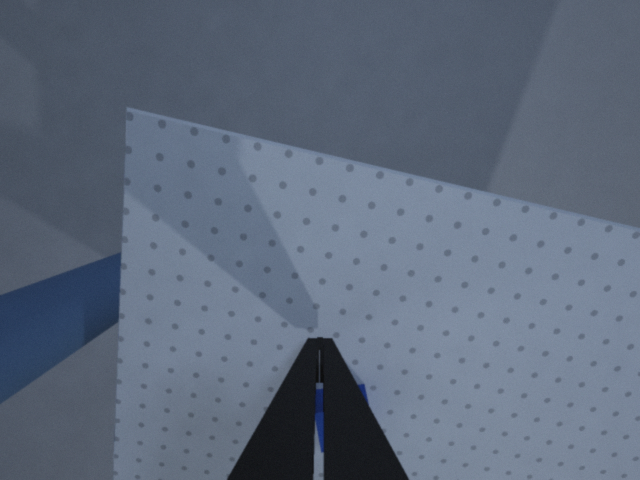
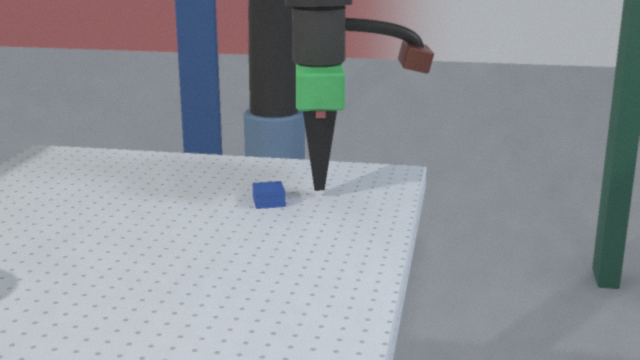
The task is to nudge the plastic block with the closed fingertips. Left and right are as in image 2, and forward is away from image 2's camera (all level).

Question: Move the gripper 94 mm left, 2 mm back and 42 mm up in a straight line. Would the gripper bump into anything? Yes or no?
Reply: No
